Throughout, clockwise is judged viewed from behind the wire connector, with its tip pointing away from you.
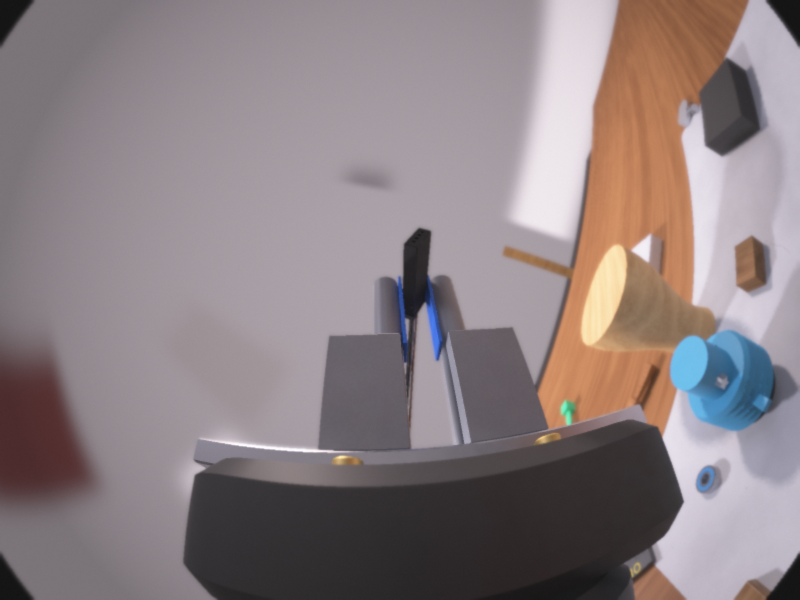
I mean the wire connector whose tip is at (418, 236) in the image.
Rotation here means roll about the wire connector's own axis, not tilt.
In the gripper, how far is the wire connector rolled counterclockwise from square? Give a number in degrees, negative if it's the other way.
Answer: 30
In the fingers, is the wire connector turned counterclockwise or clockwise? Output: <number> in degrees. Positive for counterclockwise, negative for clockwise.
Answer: 30
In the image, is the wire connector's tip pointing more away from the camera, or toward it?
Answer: Toward
